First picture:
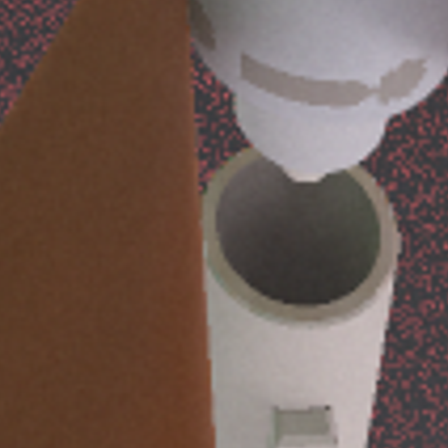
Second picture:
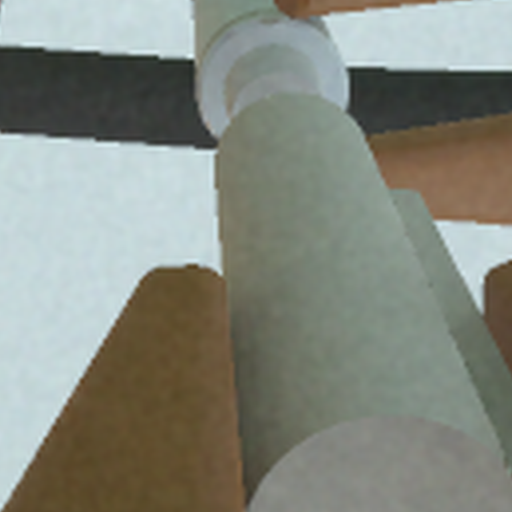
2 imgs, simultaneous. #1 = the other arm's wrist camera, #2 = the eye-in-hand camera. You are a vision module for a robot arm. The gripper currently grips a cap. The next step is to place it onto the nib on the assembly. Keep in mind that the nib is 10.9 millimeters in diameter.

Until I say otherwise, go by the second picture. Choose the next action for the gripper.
It's lined up and straight, so push it straight on.
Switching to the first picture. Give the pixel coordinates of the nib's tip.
(304, 160)
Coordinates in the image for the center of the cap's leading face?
(297, 224)
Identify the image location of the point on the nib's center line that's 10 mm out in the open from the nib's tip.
(295, 249)
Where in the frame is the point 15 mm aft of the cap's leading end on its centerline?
(285, 344)
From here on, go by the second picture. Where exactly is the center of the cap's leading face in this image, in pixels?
(291, 164)
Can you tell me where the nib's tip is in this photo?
(284, 137)
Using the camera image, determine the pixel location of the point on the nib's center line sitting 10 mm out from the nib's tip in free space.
(294, 177)
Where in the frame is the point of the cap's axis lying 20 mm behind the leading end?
(316, 265)
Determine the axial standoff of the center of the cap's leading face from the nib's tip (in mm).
7.1
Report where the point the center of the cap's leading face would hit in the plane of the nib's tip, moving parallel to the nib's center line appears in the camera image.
(284, 137)
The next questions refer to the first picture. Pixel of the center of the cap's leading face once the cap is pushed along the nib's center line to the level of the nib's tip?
(304, 160)
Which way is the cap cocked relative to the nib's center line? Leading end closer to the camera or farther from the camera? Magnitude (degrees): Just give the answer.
0.0 degrees
